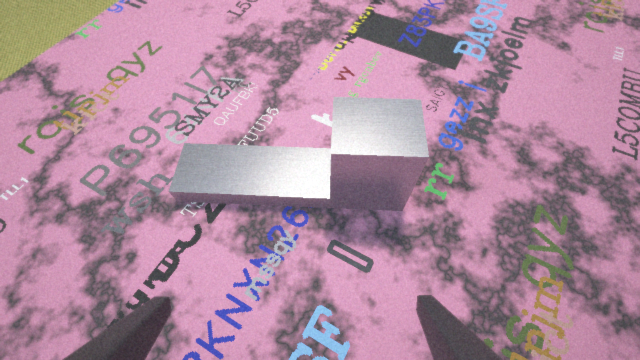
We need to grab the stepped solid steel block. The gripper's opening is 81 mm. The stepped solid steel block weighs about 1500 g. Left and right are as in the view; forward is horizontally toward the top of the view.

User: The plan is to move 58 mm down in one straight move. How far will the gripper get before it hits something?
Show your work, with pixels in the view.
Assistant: Path of the gripper's tip: (293, 303) to (303, 324)
Height above the table: 92 mm to 34 mm
Nothing is in the way.
Answer: All the way
